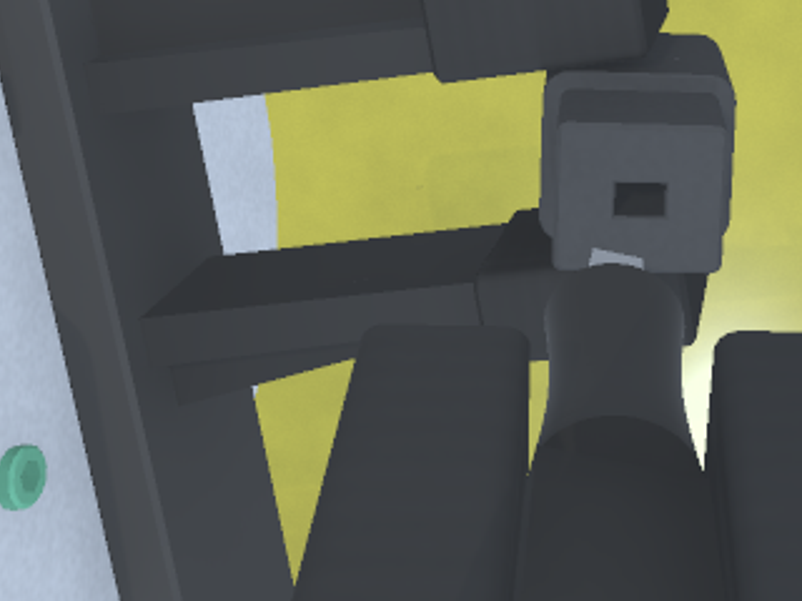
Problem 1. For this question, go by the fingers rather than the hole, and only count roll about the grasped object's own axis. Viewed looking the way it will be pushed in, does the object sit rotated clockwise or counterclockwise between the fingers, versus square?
clockwise

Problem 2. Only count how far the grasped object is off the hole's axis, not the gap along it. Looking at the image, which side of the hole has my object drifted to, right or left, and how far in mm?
Left, 2.1 mm

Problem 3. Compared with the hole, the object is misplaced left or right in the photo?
Left

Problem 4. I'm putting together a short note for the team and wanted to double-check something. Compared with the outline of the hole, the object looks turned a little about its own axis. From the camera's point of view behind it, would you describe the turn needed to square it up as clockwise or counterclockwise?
Counterclockwise

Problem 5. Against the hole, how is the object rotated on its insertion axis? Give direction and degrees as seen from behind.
Clockwise 11°

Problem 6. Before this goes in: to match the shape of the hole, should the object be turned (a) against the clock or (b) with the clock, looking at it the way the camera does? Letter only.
a

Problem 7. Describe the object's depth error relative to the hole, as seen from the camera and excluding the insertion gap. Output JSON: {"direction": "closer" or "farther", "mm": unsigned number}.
{"direction": "farther", "mm": 1.6}

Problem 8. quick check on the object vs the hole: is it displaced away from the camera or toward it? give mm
away from the camera, 1.6 mm
